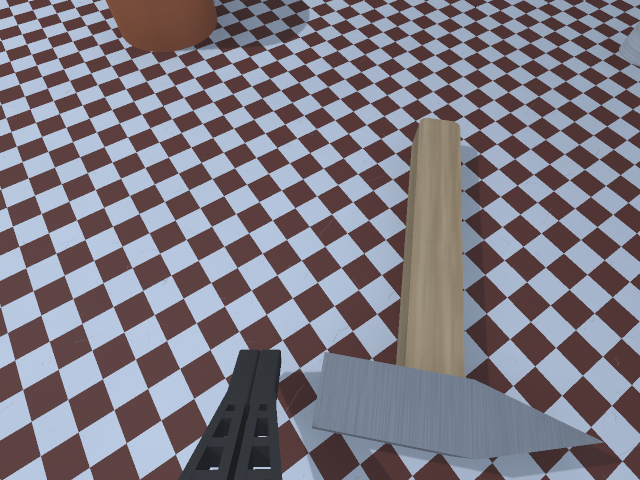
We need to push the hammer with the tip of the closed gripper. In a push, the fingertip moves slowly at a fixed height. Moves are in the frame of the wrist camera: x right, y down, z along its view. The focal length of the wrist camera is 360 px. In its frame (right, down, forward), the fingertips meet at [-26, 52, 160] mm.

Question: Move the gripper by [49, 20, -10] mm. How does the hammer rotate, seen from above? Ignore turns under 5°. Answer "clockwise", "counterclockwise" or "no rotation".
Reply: counterclockwise

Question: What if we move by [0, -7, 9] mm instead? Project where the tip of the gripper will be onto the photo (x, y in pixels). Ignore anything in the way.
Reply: [263, 336]

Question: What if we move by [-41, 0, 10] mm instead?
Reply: [177, 350]

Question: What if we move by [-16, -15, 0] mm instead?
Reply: [224, 322]

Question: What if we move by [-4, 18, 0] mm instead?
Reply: [252, 396]
